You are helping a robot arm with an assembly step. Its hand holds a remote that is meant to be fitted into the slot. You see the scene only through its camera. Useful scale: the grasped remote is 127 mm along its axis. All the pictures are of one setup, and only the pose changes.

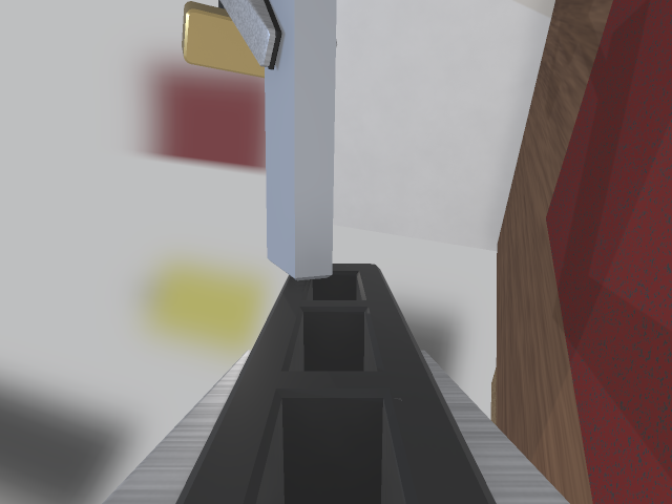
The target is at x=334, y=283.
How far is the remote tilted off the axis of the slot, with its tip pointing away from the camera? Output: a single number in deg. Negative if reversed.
+1.3

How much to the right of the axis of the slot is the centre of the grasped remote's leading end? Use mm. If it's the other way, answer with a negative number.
-14.7

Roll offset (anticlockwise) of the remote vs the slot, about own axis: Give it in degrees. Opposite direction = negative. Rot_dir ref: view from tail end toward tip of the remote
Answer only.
+24.4

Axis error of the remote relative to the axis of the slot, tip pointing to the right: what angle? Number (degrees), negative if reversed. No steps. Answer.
-0.9
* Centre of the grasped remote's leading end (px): x=297, y=269
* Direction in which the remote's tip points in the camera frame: [-0.02, 0.98, 0.19]
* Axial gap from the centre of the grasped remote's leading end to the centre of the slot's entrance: 1.6 mm

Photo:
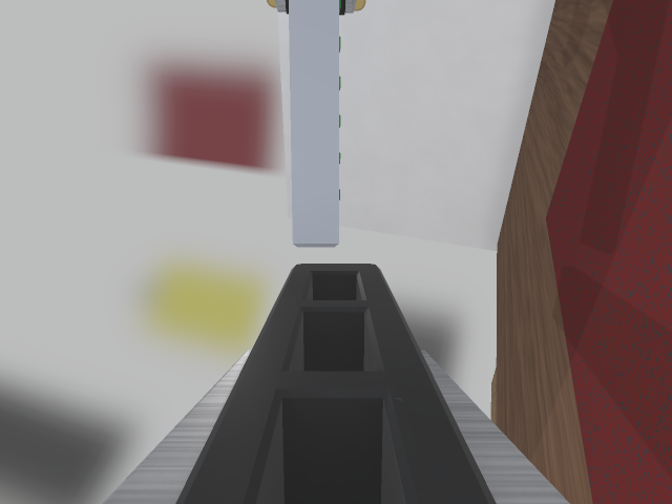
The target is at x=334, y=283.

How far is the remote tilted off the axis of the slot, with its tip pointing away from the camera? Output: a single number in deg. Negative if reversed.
0.0

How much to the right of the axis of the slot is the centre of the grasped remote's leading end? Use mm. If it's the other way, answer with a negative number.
-6.6

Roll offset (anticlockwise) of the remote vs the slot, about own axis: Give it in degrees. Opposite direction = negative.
+2.3

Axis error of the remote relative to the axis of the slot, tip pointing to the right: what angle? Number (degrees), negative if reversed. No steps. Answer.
0.0
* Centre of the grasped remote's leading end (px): x=316, y=239
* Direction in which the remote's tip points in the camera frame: [0.00, 0.99, 0.17]
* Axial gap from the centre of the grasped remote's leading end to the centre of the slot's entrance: 16.5 mm

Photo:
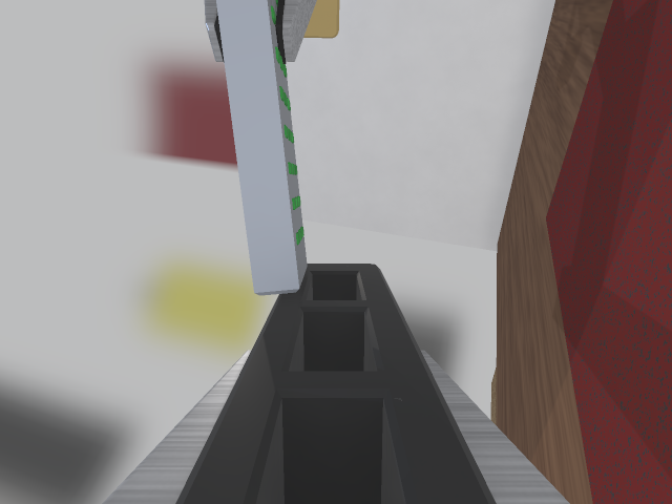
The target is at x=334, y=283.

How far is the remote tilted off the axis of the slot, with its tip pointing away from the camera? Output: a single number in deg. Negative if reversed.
-0.5

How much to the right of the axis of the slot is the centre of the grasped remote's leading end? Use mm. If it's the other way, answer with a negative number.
-18.8

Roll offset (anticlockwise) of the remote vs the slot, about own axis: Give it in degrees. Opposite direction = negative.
0.0

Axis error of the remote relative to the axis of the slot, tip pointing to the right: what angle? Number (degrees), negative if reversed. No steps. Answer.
+5.3
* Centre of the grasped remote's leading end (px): x=284, y=281
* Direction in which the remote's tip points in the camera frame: [0.09, 0.98, 0.17]
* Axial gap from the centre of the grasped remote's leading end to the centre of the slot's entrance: 0.8 mm

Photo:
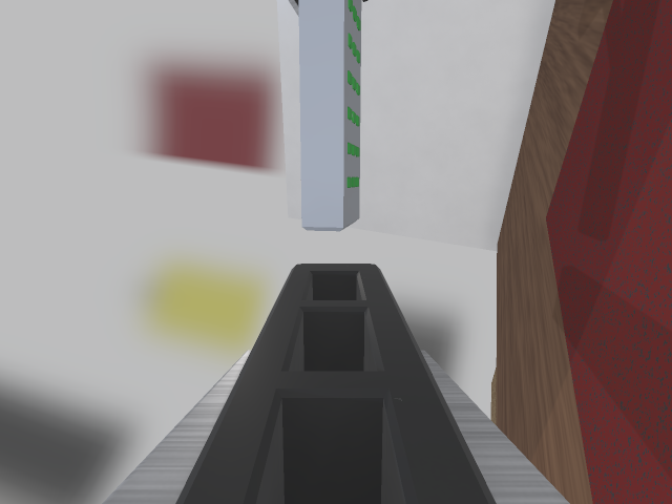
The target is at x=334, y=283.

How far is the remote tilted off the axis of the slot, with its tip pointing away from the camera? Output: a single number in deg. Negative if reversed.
0.0

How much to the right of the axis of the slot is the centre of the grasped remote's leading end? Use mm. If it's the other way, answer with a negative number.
-0.3

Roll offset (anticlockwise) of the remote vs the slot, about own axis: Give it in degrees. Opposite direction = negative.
-11.5

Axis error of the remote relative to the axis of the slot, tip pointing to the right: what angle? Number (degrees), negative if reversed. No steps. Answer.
0.0
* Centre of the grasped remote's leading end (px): x=333, y=225
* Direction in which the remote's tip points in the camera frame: [0.00, 0.99, 0.17]
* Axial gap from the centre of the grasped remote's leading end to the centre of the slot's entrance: 20.6 mm

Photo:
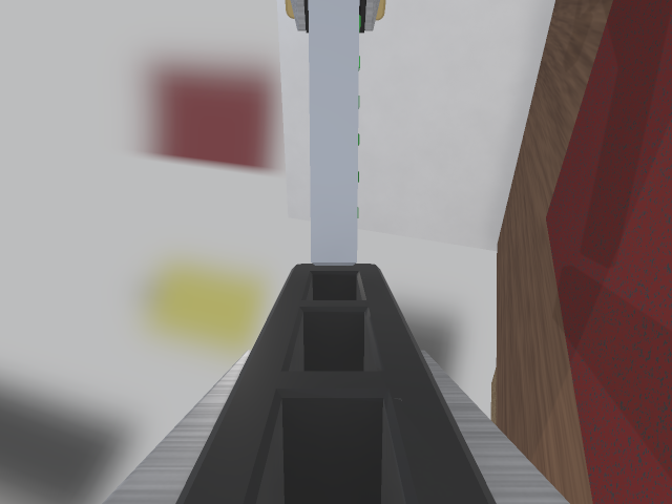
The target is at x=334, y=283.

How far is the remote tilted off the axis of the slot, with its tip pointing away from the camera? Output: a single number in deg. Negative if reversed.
0.0

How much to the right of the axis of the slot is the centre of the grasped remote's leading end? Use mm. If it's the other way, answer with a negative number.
0.0

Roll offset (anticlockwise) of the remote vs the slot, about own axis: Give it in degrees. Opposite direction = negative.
0.0

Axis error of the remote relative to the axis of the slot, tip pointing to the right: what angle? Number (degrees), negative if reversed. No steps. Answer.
0.0
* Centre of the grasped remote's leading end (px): x=334, y=256
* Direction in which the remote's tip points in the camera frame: [0.00, 0.99, 0.17]
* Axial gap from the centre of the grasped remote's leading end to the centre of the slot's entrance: 10.5 mm

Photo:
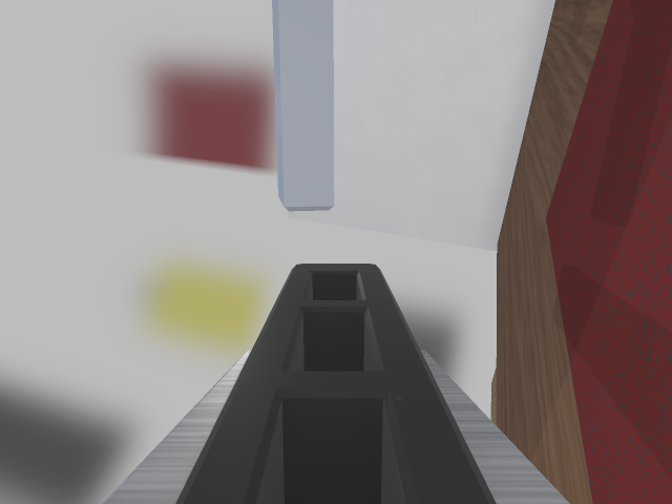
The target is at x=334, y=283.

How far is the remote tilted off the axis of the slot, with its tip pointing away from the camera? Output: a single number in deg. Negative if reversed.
+2.7

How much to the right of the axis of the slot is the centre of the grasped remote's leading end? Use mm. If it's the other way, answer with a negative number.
-11.1

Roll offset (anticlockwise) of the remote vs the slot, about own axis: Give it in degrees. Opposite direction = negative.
+10.2

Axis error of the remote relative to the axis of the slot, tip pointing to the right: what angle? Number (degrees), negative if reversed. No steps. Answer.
+0.3
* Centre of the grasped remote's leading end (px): x=303, y=204
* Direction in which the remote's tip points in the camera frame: [0.00, 0.98, 0.22]
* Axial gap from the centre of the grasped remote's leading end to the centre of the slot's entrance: 30.0 mm

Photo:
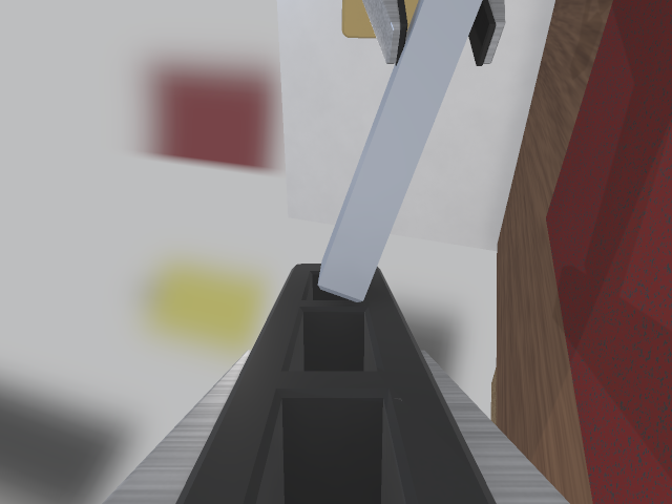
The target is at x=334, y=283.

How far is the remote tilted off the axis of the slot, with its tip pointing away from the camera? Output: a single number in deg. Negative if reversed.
+0.4

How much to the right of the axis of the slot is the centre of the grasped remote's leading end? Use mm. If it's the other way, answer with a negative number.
+1.6

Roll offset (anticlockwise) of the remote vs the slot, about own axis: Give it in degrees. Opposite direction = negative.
0.0

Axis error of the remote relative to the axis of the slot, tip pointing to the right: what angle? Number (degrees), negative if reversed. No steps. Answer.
-20.3
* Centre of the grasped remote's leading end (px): x=338, y=282
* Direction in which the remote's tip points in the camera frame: [-0.35, 0.92, 0.17]
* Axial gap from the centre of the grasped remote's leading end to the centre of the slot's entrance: 2.6 mm
